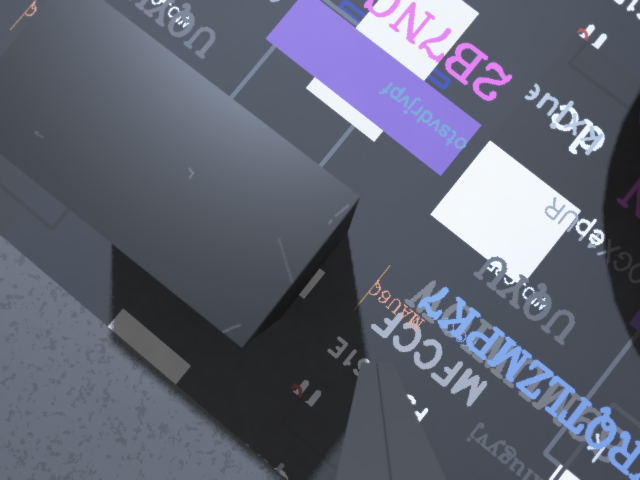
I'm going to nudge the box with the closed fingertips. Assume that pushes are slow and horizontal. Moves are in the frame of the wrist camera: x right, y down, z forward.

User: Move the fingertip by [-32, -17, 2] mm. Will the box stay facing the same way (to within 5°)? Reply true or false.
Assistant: false
